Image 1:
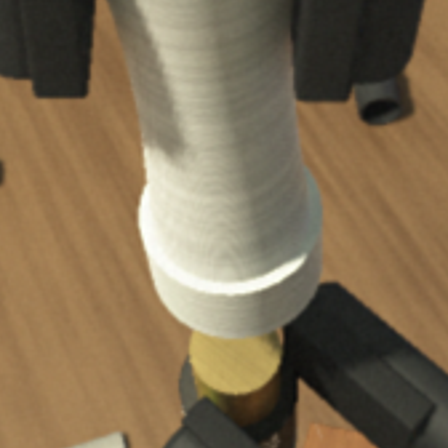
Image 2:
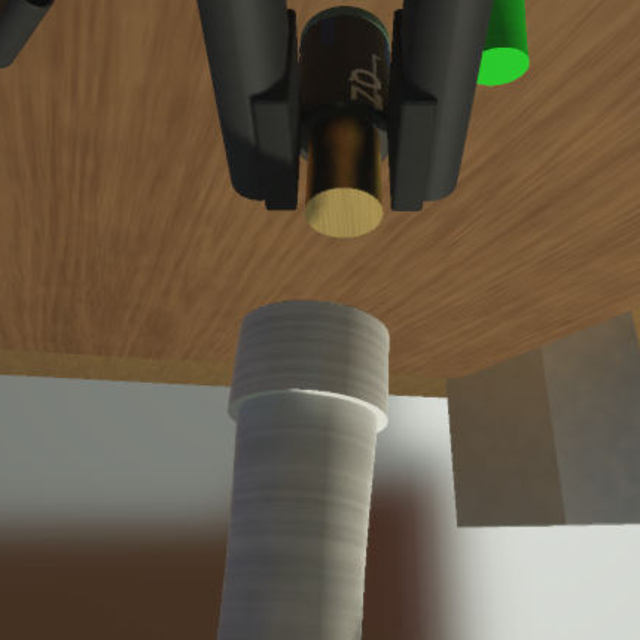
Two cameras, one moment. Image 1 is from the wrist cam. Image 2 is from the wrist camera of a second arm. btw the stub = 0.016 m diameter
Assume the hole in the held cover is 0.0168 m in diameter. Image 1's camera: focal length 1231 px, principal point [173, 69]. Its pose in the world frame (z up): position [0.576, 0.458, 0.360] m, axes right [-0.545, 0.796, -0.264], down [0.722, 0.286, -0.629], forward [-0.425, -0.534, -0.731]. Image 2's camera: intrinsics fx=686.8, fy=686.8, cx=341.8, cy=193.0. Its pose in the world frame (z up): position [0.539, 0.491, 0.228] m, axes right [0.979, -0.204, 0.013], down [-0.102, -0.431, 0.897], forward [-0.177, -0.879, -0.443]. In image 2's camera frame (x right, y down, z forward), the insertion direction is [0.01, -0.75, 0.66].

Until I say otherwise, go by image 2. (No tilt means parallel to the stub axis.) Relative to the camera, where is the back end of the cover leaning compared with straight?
Away from the camera
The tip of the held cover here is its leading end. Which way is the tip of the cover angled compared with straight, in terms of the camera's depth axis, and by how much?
Toward the camera, 5°
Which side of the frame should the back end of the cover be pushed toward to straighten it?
Right
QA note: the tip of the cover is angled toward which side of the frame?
Right
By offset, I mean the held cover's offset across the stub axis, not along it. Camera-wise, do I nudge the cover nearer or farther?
nearer
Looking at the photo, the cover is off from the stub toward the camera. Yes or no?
No
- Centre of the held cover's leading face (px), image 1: [236, 259]
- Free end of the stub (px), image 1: [235, 348]
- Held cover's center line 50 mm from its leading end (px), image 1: [212, 74]
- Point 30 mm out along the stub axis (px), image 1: [229, 286]
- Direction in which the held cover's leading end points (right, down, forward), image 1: [0.10, 0.59, 0.80]
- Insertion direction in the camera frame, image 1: [0.07, 0.51, 0.86]
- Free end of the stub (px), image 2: [343, 213]
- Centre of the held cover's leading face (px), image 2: [314, 333]
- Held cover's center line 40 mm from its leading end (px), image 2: [294, 582]
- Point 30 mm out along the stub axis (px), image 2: [343, 346]
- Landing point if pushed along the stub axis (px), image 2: [318, 224]
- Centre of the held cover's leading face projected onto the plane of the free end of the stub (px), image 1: [240, 313]
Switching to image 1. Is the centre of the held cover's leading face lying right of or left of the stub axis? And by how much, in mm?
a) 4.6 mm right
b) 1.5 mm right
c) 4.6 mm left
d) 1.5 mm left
b
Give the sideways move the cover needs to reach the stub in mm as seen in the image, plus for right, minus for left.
-1.5 mm
